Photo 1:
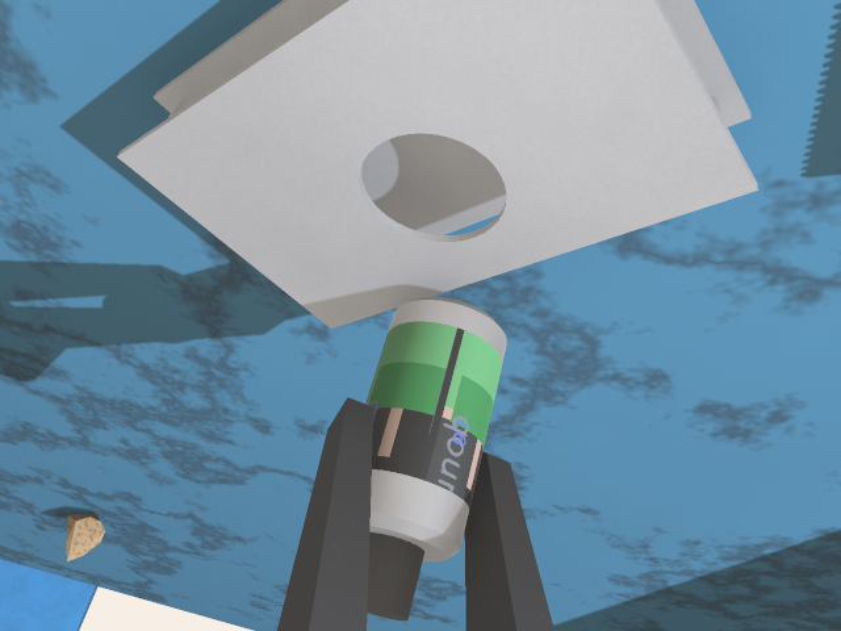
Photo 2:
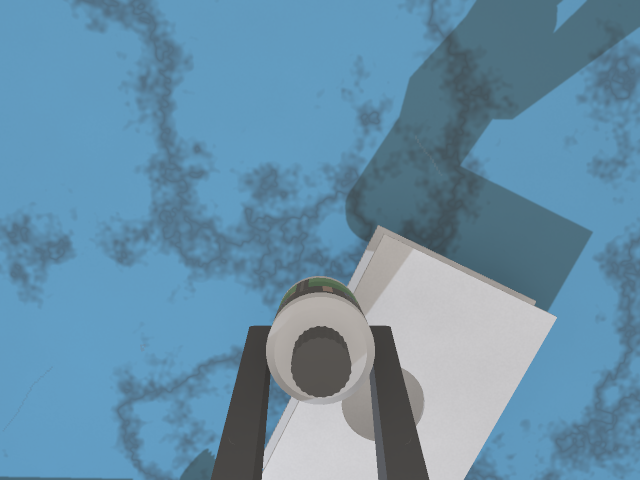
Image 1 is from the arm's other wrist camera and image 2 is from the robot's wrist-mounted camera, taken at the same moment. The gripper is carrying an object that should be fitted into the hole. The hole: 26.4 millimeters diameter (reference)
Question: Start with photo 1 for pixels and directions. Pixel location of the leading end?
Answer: (451, 323)
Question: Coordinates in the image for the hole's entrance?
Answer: (432, 191)
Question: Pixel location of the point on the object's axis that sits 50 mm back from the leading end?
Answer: (388, 557)
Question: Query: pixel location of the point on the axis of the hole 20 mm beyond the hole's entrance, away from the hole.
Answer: (410, 279)
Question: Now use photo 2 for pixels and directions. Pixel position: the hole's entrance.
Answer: (383, 403)
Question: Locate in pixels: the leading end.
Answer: (319, 315)
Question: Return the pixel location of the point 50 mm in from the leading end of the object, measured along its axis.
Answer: (320, 356)
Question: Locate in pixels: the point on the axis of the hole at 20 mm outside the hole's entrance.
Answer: (390, 435)
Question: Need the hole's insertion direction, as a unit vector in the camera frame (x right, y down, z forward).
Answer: [0.00, -0.17, 0.98]
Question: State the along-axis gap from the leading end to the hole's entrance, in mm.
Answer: 2.5 mm
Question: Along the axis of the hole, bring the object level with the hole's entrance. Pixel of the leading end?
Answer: (319, 313)
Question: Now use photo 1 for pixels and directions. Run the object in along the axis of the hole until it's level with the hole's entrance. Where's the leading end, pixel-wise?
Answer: (453, 313)
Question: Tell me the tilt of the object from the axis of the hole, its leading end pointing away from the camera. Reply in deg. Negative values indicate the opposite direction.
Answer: -7
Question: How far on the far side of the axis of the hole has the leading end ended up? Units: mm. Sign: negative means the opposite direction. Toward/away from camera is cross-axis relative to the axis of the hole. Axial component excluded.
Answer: +34.9
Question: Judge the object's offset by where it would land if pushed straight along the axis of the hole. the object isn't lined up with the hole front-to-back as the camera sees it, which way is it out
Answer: back, away from the camera
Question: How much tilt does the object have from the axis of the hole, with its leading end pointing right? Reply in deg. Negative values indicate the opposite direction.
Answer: +3
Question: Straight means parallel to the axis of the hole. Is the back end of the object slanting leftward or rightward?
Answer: It slants leftward.
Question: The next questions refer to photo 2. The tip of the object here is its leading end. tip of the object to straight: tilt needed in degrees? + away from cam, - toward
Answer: -7°
